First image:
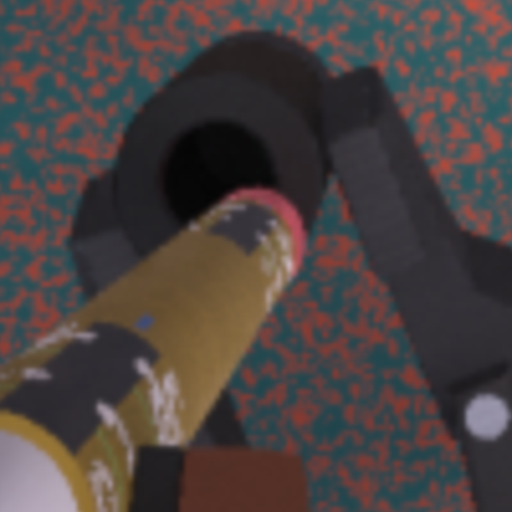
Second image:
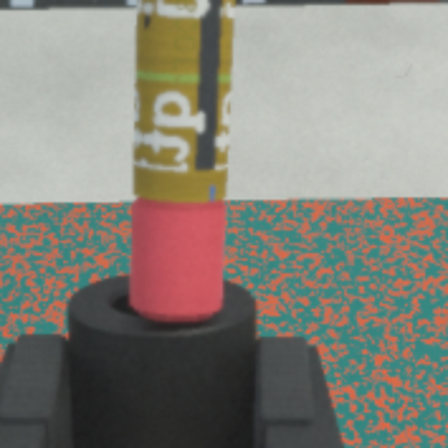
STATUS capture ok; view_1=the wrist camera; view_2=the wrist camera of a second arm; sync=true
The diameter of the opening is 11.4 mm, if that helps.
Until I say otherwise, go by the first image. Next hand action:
Swing the held pen's back end 6° down in the image, pivoting on its leading end. Move the held pen 4.1 mm left and 5.5 mm up in the image. Then slide it straight in.
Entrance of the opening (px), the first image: [217, 181]
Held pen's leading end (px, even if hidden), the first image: [256, 239]
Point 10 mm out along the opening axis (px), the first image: [205, 200]
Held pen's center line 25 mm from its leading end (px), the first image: [228, 270]
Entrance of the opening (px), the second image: [162, 299]
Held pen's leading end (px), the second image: [175, 312]
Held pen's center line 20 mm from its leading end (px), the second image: [181, 127]
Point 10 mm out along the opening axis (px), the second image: [160, 214]
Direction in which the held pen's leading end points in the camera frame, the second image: [-0.04, 0.96, 0.29]
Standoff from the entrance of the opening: 0.8 mm
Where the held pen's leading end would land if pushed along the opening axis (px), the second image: [175, 319]
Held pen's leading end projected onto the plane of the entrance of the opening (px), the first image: [257, 238]
